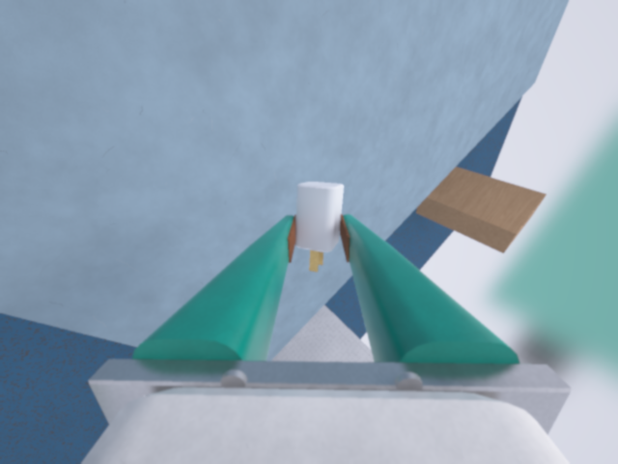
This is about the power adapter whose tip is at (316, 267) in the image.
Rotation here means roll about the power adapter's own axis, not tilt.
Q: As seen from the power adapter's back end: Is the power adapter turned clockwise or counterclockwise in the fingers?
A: Clockwise
